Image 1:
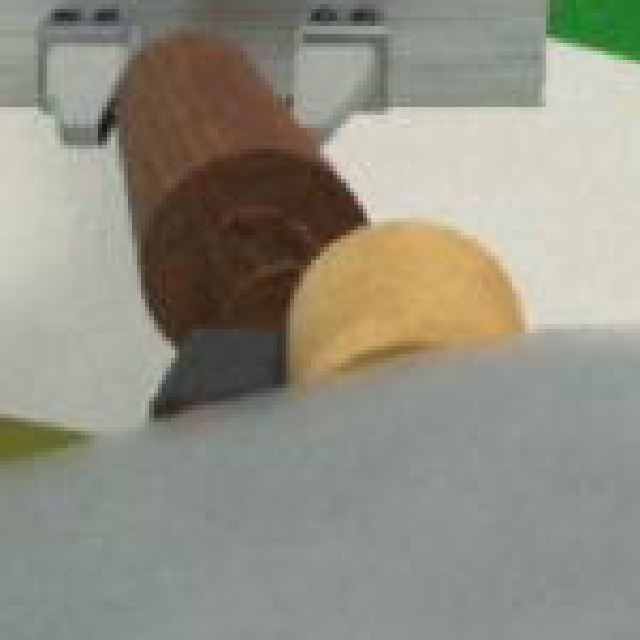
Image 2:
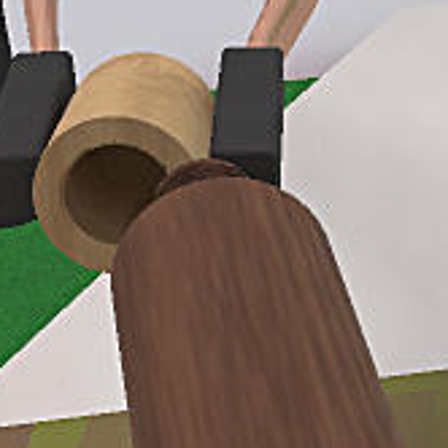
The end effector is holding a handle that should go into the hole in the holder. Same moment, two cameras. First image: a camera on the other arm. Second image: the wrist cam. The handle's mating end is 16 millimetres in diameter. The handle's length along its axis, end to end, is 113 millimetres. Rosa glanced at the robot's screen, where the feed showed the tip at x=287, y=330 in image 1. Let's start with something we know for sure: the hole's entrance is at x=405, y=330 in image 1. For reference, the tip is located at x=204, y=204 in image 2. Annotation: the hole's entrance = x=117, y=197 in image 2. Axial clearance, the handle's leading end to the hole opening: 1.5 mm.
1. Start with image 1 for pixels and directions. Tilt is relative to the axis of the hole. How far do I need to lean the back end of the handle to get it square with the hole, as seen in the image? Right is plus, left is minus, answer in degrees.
11°
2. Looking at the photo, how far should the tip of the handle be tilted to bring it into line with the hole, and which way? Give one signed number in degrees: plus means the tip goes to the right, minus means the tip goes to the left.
-11°
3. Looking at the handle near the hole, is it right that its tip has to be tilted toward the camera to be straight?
No
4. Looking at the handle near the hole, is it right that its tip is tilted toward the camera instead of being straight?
Yes
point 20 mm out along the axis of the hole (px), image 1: x=399, y=264
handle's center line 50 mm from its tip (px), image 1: x=233, y=205
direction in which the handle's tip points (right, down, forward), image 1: [0.19, 0.19, -0.96]
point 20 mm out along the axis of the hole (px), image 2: x=97, y=254
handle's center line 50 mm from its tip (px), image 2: x=250, y=387
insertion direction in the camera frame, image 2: [0.00, -0.53, 0.85]
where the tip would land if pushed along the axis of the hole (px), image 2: x=205, y=200
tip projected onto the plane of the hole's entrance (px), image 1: x=287, y=335
